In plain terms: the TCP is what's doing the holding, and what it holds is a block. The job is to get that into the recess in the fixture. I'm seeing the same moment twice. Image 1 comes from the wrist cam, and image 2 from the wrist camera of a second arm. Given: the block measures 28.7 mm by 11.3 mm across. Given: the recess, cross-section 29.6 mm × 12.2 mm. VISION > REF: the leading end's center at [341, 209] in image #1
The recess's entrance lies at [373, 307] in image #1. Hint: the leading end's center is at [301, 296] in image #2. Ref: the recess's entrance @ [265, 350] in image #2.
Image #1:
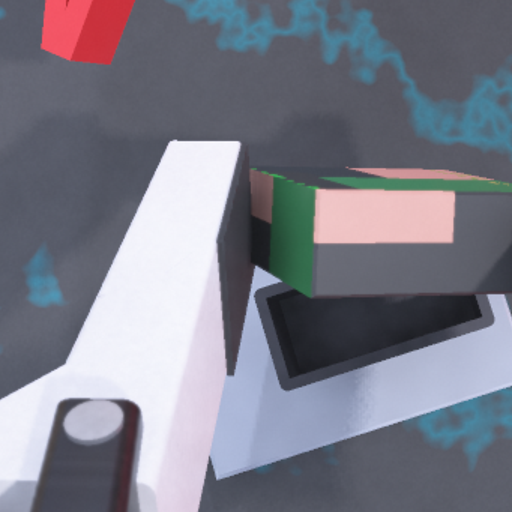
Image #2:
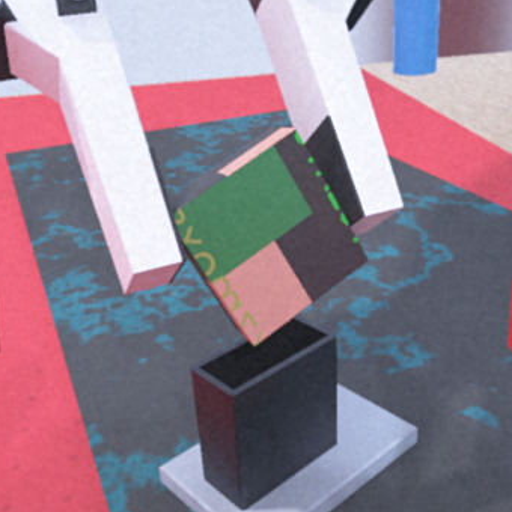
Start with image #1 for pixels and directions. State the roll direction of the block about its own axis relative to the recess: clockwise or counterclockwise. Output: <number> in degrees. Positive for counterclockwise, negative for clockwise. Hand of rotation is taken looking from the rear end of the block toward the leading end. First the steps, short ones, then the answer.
Across its leading end, its midline runs from [339, 252] to [343, 167]
Matched to the recess, that would run from [352, 250] to [331, 169]
So it's rolled about 18° clockwise
Answer: -18
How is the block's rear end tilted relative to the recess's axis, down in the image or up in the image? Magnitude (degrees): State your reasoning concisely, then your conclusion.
Leading end at [341, 209]
30 mm back along its center line: [437, 242]
If it were straight, that would be at [324, 181]
The difference has a component of 58.4 px down in the image
At about 9.27 px/mm, that's 58.4 / 9.27 = 6.3 mm
Its rear end leans asin(6.3 / 30) = 12° that way, so its leading end points up in the image
Answer: 12° down
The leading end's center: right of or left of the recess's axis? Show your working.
Leading end at [341, 209], recess at [373, 307]
Gap along the axis ≈ 19.3 mm
Pushed straight in, it lands at [349, 223]
Its miss has a component of 23.8 px left
Scale that way ≈ 6.74 px/mm
Offset = 23.8 / 6.74 = 3.5 mm
Answer: left
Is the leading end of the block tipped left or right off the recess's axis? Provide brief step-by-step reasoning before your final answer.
Leading end at [341, 209]
30 mm back along its center line: [437, 242]
If it were straight, that would be at [324, 181]
The difference has a component of 111.1 px right
At about 9.29 px/mm, that's 111.1 / 9.29 = 12.0 mm
Its rear end leans asin(12.0 / 30) = 24° that way, so its leading end points left
Answer: left
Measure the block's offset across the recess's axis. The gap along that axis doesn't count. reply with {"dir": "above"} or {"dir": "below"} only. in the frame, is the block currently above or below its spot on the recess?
{"dir": "above"}
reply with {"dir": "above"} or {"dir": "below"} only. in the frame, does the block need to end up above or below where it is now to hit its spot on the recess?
{"dir": "below"}
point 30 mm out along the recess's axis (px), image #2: [258, 231]
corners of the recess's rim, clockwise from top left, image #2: [198, 367], [292, 317], [329, 335], [233, 390]
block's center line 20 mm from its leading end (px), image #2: [252, 216]
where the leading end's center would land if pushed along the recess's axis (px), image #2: [304, 374]
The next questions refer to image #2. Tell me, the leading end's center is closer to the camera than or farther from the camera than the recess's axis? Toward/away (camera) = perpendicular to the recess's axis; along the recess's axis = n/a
closer
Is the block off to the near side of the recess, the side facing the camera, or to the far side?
near
